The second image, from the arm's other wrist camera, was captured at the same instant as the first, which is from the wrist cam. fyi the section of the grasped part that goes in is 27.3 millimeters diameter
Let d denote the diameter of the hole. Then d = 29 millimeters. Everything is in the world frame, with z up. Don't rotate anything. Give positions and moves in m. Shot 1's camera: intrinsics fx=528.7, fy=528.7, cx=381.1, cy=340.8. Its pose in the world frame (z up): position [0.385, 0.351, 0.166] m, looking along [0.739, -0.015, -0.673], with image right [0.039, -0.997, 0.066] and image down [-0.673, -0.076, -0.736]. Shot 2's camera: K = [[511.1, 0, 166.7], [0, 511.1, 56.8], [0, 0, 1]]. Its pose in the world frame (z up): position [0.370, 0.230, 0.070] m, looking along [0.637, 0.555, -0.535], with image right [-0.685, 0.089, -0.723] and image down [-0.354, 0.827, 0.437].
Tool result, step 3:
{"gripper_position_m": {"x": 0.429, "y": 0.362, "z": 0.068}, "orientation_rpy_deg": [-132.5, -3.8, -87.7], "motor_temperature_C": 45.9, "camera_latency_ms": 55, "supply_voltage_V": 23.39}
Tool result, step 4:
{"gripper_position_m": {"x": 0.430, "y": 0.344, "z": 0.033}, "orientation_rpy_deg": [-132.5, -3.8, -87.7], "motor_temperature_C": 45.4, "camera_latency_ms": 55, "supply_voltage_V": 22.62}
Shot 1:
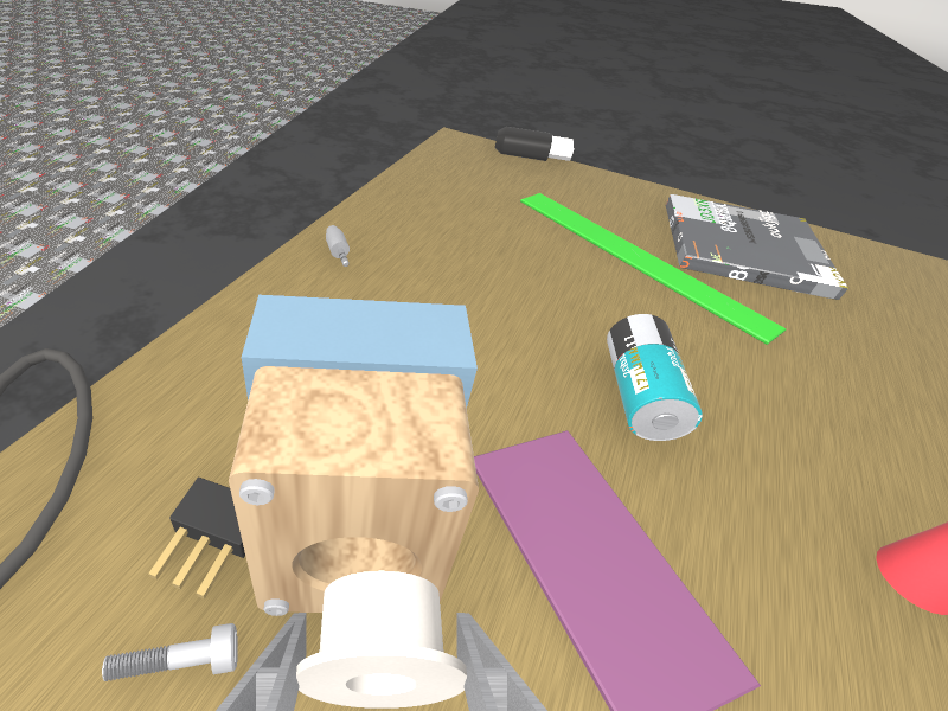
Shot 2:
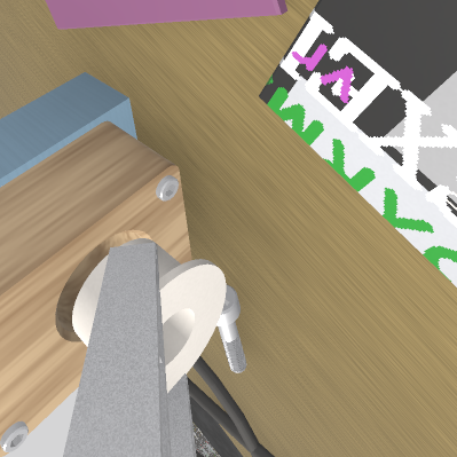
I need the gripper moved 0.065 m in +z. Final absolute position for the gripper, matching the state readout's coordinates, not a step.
{"x": 0.430, "y": 0.344, "z": 0.098}
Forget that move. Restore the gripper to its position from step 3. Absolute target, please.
{"x": 0.429, "y": 0.362, "z": 0.068}
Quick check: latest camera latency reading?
55 ms
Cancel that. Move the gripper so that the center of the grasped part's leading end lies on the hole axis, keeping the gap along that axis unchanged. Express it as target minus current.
{"x": 0.000, "y": 0.006, "z": 0.000}
